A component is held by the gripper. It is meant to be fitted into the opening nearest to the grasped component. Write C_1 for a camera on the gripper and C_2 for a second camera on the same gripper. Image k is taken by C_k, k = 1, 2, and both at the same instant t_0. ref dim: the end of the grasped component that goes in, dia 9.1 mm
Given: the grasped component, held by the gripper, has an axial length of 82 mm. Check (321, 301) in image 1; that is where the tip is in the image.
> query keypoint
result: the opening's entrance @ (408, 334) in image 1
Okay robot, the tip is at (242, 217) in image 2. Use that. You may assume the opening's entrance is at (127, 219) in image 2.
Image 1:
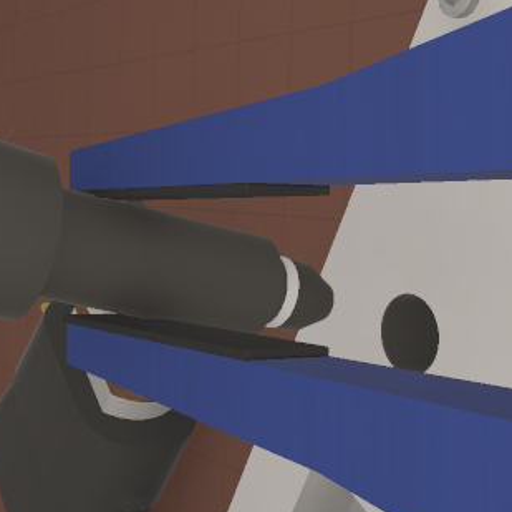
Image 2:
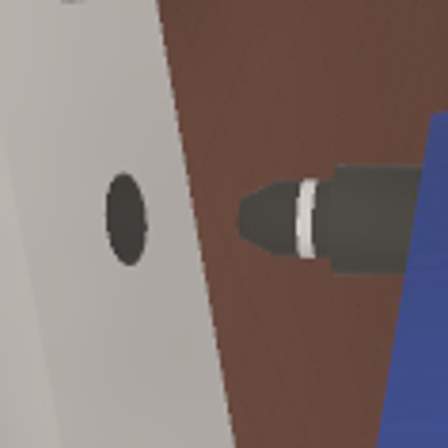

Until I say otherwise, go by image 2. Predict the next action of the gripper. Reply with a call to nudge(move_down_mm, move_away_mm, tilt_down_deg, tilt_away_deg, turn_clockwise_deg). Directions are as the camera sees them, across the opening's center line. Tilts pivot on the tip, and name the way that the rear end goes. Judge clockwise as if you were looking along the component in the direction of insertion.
nudge(-1.4, -5.0, -8, -8, 0)
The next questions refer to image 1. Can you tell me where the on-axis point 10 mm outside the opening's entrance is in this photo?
(348, 337)
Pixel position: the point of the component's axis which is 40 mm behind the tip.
(45, 241)
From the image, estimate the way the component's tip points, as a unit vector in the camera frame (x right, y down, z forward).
[0.89, 0.21, 0.40]
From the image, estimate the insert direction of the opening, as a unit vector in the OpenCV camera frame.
[0.91, 0.02, 0.42]
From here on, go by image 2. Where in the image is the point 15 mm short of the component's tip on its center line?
(368, 219)
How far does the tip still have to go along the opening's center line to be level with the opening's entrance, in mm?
12.2 mm
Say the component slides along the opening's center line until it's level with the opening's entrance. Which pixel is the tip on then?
(146, 228)
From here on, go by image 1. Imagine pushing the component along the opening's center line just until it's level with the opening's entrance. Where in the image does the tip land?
(394, 300)
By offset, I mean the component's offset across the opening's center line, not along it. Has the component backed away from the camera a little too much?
Yes
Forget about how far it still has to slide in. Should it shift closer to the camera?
Yes
